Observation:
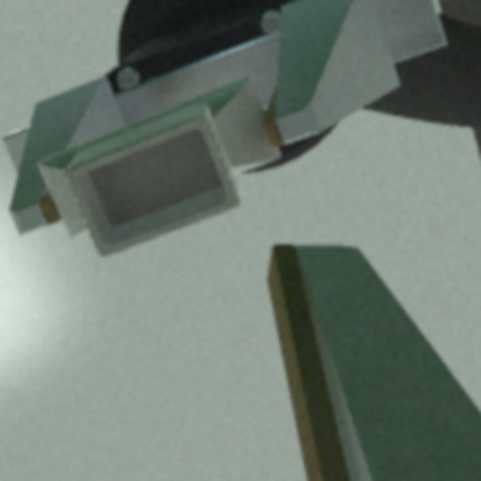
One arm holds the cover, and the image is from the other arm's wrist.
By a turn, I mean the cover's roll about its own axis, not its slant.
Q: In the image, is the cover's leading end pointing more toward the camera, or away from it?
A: toward

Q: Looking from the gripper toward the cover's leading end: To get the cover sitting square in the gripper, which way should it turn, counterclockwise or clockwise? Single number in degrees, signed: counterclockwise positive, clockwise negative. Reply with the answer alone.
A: 1
